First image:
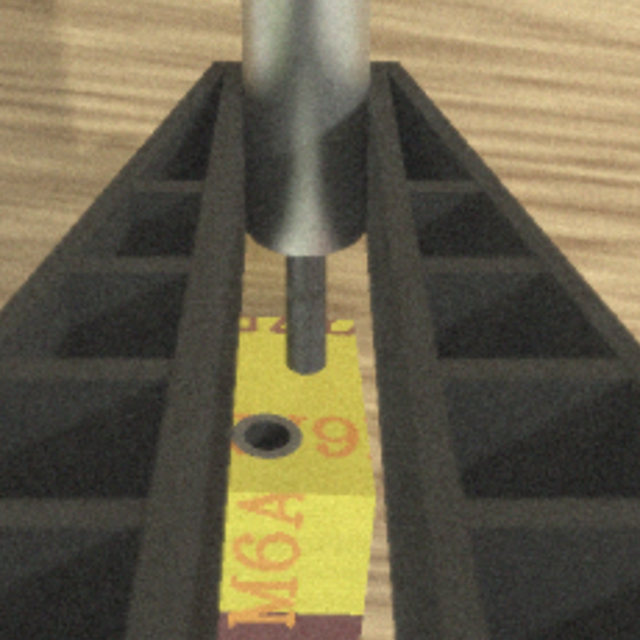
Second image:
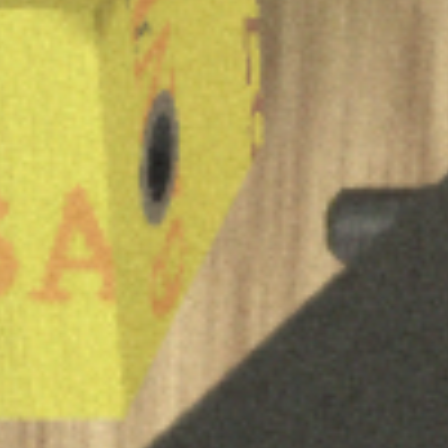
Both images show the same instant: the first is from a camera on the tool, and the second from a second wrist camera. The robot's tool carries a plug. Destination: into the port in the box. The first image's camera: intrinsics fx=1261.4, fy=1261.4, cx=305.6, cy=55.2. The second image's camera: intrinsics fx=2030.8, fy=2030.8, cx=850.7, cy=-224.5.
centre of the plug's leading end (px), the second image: x=331, y=225
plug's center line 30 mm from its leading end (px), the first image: x=306, y=40
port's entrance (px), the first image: x=267, y=435
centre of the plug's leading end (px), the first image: x=306, y=366
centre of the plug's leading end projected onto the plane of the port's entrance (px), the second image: x=156, y=223
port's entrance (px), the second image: x=159, y=157
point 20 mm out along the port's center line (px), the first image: x=281, y=234
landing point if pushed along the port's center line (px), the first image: x=299, y=444
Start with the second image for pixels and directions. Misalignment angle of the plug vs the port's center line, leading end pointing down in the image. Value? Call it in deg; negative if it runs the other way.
2.3
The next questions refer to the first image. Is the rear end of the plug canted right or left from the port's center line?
left
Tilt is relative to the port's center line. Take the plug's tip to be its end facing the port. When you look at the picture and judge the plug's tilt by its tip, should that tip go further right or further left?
The tip should go further left.
